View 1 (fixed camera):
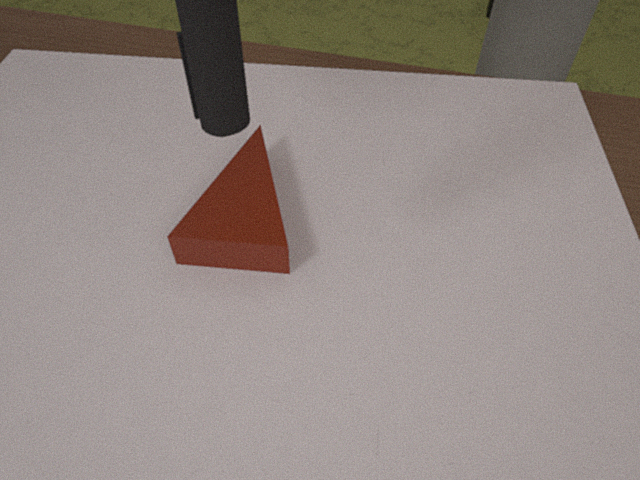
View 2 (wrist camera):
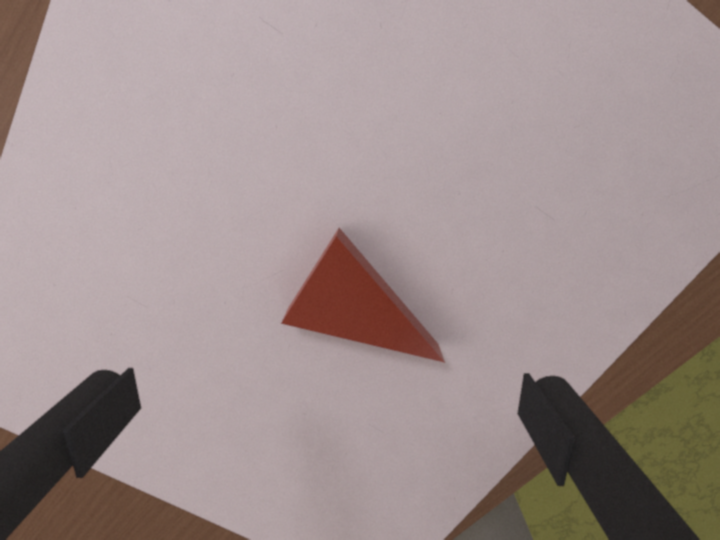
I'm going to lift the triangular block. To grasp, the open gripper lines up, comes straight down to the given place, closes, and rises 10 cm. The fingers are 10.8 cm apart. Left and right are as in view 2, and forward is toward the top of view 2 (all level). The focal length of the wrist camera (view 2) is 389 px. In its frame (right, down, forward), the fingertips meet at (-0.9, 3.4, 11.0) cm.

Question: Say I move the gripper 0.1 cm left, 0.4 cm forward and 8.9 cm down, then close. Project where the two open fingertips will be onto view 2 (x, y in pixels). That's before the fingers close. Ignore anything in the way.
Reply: (233, 273) and (450, 276)

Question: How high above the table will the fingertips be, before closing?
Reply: 2.8 cm

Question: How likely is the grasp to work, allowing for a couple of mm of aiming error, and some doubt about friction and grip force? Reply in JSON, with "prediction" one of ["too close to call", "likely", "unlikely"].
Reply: {"prediction": "unlikely"}
